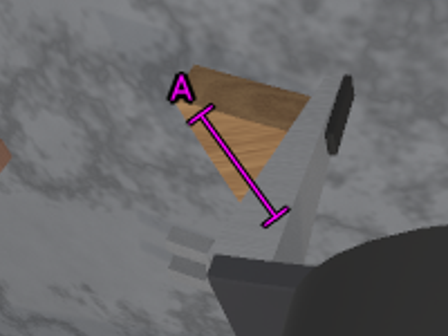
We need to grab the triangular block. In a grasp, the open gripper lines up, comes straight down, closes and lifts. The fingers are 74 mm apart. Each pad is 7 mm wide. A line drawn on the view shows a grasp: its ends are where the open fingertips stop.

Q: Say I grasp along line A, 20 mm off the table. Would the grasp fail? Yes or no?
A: Yes
